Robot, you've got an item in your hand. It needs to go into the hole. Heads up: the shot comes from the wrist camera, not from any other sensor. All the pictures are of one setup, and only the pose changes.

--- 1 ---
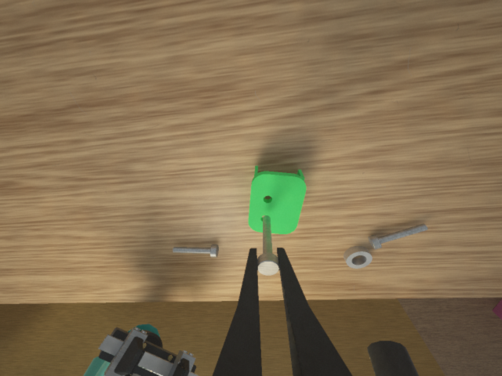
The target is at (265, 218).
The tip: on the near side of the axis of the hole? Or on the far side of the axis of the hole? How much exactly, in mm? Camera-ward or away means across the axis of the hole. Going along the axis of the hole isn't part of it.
6.2 mm to the near side
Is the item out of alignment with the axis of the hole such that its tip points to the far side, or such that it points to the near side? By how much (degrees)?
0°
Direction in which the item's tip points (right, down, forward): [0.05, -0.48, 0.87]

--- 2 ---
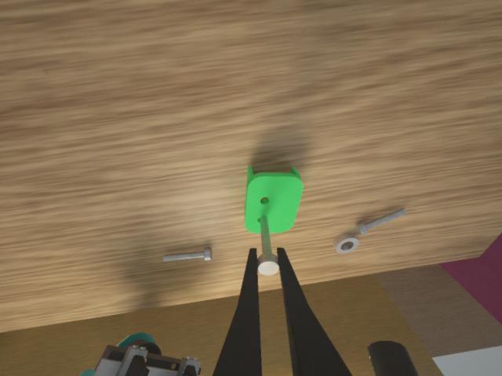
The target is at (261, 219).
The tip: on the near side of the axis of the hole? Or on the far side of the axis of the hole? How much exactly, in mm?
4.5 mm to the near side
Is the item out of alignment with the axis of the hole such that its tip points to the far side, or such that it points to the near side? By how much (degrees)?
6° to the far side
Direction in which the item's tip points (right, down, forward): [0.00, -0.49, 0.87]

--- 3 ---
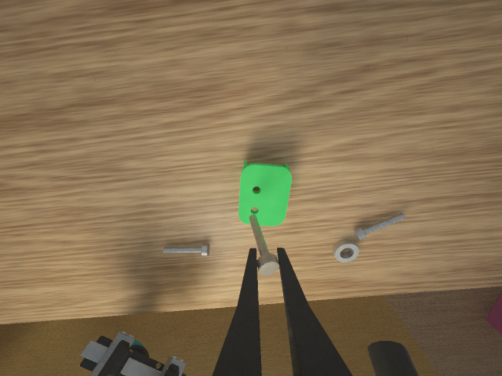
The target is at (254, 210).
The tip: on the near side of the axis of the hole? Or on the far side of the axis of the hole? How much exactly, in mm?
3.7 mm to the near side
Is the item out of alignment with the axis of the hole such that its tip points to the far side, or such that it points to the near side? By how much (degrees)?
9° to the near side
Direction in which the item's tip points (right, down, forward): [-0.20, -0.52, 0.83]

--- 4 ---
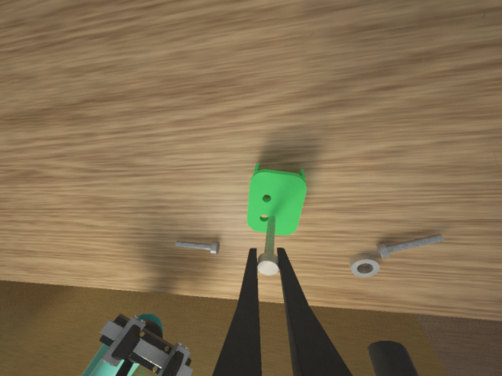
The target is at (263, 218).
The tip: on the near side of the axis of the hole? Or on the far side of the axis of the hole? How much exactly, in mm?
3.4 mm to the near side
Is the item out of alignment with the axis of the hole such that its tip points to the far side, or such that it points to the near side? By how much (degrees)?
0°
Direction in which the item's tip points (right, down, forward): [0.14, -0.48, 0.87]

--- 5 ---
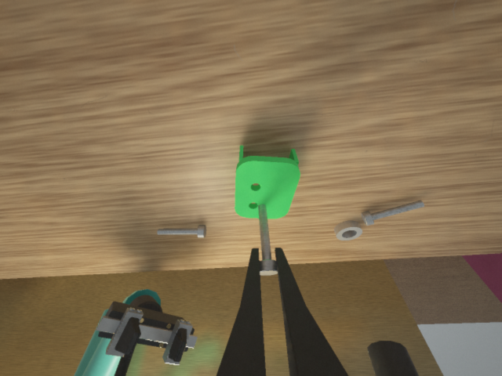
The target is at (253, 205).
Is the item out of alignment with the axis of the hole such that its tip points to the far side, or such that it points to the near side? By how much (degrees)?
10° to the near side
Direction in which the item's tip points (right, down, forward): [-0.05, -0.81, 0.59]

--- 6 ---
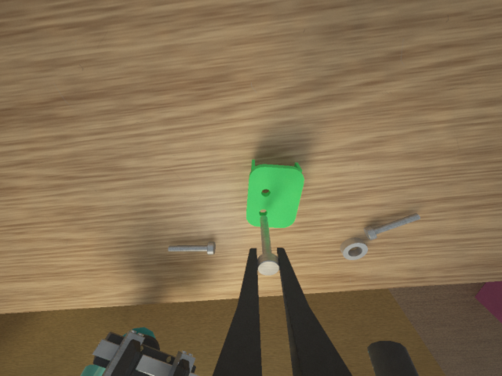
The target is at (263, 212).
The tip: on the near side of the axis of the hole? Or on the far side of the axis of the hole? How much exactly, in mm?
0.0 mm
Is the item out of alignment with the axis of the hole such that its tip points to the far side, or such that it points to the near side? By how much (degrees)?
0°
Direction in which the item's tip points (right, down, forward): [0.00, -0.49, 0.87]

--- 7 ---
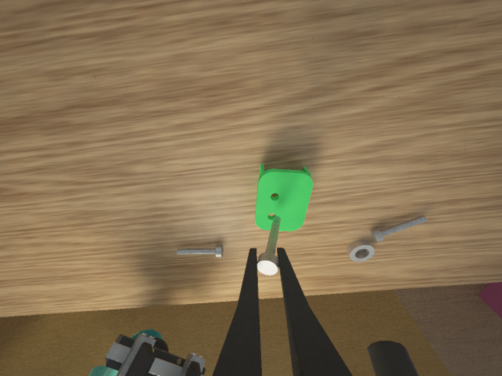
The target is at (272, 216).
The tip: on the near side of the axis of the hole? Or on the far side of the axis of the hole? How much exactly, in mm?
3.9 mm to the near side
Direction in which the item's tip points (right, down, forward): [0.24, -0.47, 0.85]

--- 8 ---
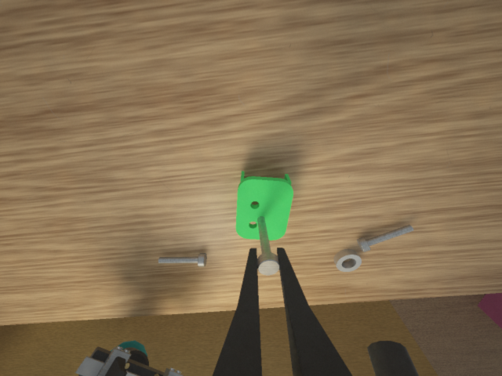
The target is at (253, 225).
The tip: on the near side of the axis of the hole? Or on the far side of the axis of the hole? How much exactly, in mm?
7.3 mm to the near side
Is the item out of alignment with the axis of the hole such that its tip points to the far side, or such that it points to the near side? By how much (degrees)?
0°
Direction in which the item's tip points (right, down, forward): [-0.05, -0.46, 0.89]
